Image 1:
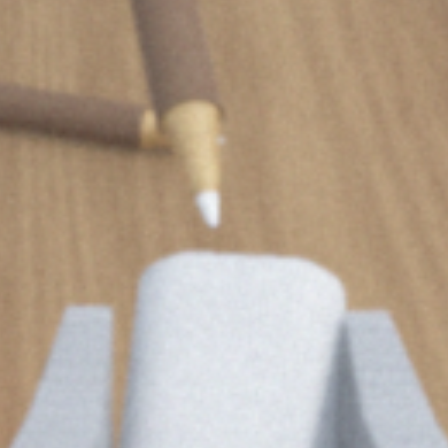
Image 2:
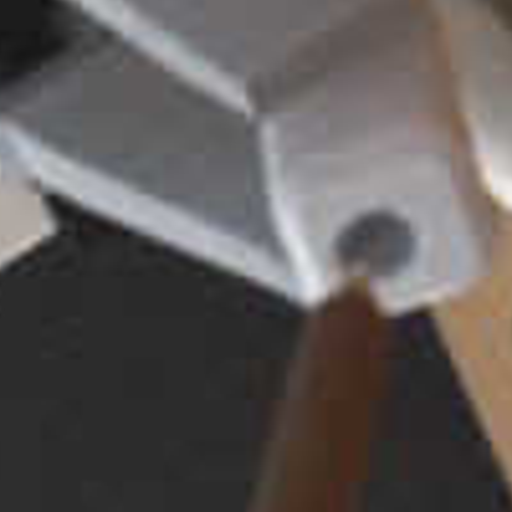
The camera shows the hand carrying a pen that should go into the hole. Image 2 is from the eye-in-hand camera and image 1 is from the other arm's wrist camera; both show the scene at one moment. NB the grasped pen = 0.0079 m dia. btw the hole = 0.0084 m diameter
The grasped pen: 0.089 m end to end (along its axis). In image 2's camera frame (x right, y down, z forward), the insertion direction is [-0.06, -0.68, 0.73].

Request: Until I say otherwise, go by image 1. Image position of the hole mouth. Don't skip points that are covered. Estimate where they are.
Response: [248, 293]
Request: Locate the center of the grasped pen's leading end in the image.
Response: [213, 225]
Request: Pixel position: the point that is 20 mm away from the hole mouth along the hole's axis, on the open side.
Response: [259, 152]
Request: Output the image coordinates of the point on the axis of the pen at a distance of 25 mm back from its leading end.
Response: [173, 46]
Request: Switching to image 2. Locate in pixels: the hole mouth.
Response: [377, 248]
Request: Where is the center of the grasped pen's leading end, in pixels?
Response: [362, 266]
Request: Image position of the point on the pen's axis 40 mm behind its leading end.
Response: [315, 464]
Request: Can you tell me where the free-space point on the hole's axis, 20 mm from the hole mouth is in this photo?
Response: [401, 372]
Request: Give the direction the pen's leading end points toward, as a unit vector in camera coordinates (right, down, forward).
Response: [0.16, -0.52, 0.84]
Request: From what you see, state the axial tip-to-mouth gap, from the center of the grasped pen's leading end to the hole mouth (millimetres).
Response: 8 mm
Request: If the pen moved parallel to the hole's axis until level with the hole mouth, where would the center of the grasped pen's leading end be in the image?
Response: [353, 218]
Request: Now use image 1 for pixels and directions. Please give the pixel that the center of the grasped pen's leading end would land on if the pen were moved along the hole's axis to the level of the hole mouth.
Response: [207, 284]
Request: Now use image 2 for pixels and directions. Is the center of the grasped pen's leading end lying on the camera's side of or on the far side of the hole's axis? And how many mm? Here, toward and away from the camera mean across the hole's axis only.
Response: Camera's side, 4 mm
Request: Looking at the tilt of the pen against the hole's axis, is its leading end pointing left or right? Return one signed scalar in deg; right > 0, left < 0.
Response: 10
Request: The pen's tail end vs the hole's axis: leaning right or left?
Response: Left
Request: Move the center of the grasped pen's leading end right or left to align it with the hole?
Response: Right
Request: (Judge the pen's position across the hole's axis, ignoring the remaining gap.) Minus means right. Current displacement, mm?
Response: 2 mm
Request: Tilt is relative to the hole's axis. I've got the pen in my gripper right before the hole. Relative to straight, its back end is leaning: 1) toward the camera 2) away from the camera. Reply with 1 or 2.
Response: 1
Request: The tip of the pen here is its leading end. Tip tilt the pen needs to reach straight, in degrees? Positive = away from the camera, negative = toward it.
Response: -14°
